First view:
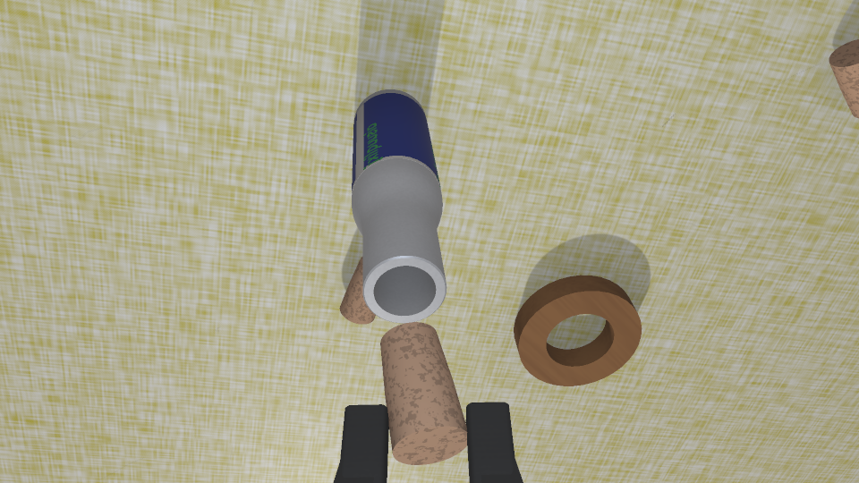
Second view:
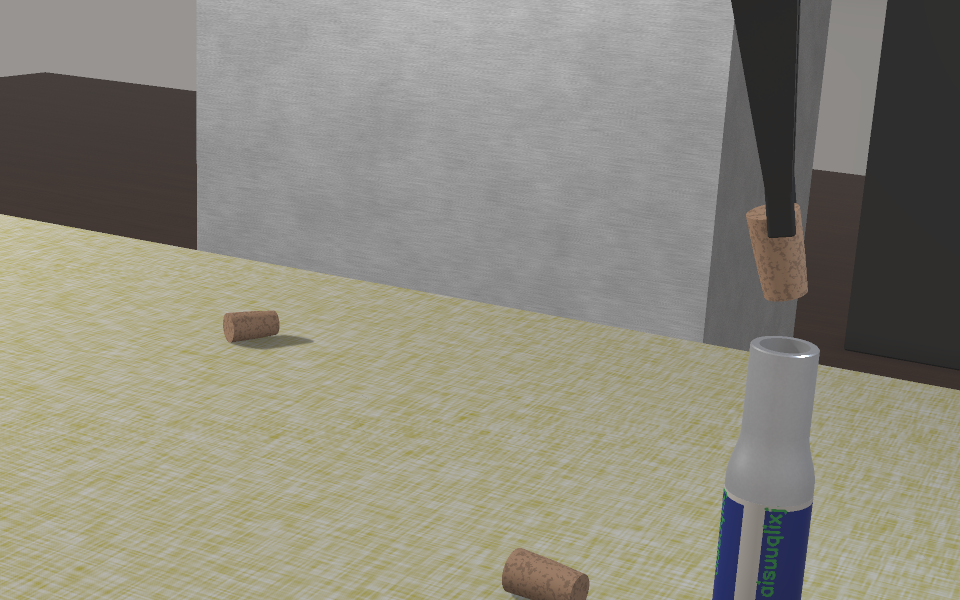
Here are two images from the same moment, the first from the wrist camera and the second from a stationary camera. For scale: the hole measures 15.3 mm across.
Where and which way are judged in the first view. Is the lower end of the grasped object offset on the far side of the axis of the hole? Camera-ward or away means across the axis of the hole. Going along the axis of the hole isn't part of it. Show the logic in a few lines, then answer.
The first view: leading end at [408, 339], hole at [404, 291]
The second view: leading end at [785, 293], hole at [785, 345]
Let g be the gap along the axis, d the offset away from the first view's camera, and s the offset to the right in the first view
s ≈ -0.1 mm
In the first view it looks 10.9 mm out along the axis: 0.6 g + 0.8 d = 10.9
In the second view it looks 15.6 mm out along the axis: 0.96 g - 0.01 d - 0.28 s = 15.6
Solving: g = 16.2 mm, d = 1.4 mm
Answer: Yes
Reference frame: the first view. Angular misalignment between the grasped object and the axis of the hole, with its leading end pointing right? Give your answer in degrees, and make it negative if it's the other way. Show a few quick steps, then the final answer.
Leading end at [408, 339]
20 mm back along its center line: [425, 418]
If it were straight, that would be at [414, 405]
The difference has a component of 10.0 px right
At about 4.92 px/mm, that's 10.0 / 4.92 = 2.0 mm
Its rear end leans asin(2.0 / 20) = 6° that way, so its leading end points left
Answer: -6
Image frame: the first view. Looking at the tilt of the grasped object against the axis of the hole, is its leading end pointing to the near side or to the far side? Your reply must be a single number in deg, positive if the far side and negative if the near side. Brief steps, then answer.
Leading end at [408, 339]
20 mm back along its center line: [425, 418]
If it were straight, that would be at [414, 405]
The difference has a component of 17.1 px to the far side
At about 3.45 px/mm, that's 17.1 / 3.45 = 5.0 mm
Its rear end leans asin(5.0 / 20) = 14° that way, so its leading end points to the near side
Answer: -14
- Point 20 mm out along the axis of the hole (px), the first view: [409, 346]
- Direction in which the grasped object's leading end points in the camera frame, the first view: [-0.19, -0.72, 0.67]
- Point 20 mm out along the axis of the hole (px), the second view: [792, 281]
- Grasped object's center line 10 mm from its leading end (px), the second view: [780, 262]
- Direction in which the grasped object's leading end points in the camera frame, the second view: [0.21, 0.93, 0.31]
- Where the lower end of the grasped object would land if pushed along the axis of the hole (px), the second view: [780, 345]
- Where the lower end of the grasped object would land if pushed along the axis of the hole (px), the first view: [405, 296]
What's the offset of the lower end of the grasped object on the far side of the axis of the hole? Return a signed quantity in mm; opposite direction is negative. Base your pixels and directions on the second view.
0.0
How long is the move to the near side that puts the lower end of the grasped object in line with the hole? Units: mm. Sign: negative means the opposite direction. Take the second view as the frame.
0.0
